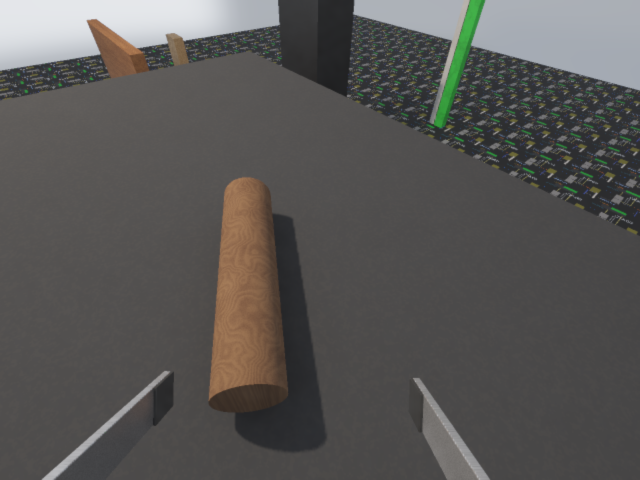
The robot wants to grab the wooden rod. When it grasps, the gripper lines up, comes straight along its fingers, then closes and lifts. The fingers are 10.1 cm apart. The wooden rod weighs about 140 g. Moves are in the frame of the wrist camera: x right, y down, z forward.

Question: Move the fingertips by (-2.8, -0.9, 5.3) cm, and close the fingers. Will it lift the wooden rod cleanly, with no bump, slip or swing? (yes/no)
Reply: yes

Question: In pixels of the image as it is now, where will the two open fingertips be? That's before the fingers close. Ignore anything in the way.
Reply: (168, 331) and (337, 335)

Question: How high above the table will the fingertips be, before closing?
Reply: 2.7 cm

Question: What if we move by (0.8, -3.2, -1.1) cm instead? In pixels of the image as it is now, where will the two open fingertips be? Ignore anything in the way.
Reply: (181, 319) and (436, 326)

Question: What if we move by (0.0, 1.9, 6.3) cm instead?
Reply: (220, 371) and (380, 375)
